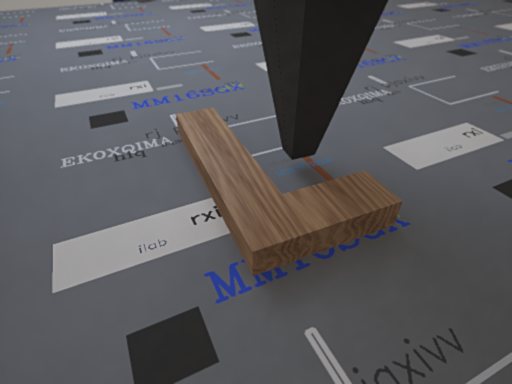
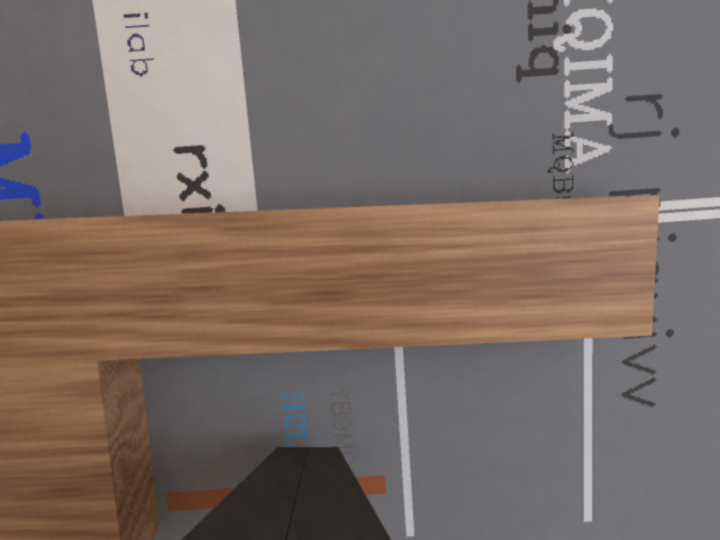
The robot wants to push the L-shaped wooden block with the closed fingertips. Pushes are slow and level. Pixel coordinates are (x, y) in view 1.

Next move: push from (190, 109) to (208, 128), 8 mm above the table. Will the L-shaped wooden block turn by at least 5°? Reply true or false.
false
